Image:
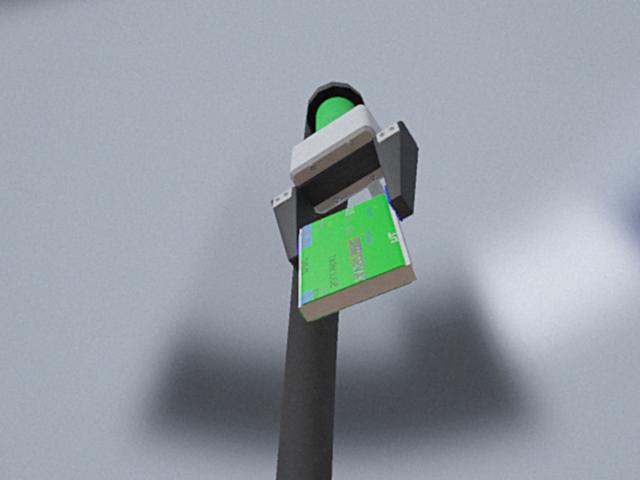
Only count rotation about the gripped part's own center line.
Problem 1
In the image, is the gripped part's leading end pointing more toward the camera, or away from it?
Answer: toward
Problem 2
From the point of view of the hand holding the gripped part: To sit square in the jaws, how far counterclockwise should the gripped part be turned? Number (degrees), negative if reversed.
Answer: -9
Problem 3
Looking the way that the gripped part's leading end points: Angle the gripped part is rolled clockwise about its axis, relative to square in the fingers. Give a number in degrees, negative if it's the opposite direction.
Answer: -9
